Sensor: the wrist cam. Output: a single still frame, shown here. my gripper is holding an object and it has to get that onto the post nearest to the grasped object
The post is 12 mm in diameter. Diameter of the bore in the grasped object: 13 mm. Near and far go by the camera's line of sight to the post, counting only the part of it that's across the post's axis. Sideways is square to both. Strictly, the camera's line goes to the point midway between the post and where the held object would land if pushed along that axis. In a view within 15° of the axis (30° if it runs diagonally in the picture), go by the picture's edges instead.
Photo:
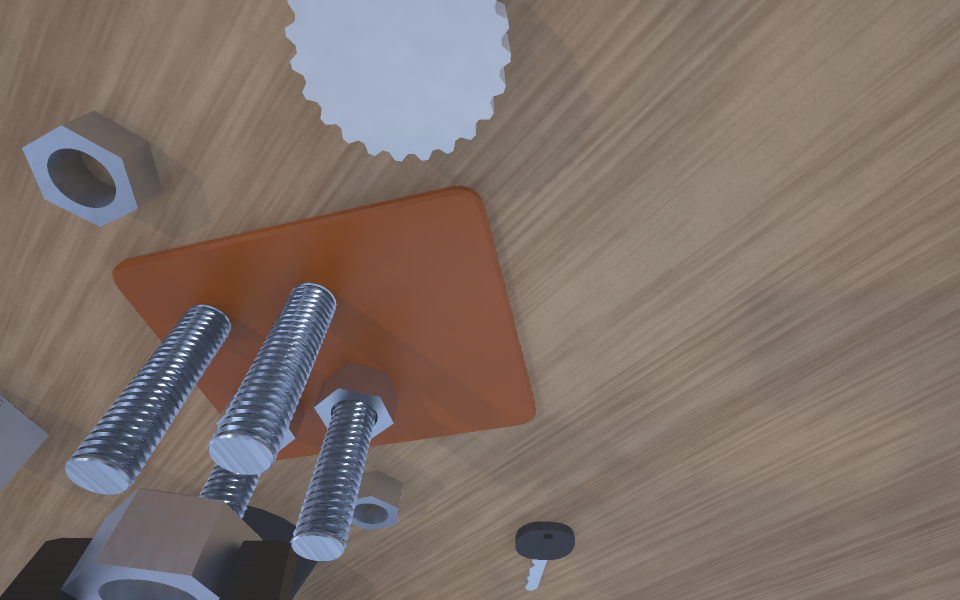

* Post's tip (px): (240, 456)
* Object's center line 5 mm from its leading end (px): (170, 561)
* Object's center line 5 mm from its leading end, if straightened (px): (170, 560)
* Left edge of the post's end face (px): (208, 446)

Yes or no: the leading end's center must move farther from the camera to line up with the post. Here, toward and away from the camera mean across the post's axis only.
Yes
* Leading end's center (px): (187, 527)
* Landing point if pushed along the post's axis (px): (230, 441)

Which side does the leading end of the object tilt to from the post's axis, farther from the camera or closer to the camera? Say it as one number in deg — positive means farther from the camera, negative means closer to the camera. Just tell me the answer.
-1
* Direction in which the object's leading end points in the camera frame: [0.01, -0.61, 0.79]

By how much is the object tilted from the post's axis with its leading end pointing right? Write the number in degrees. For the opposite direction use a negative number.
-1

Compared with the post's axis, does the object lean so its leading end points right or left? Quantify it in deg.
1° left
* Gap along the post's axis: 15.8 mm
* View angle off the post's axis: 58°
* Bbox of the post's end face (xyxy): [207, 436, 272, 475]
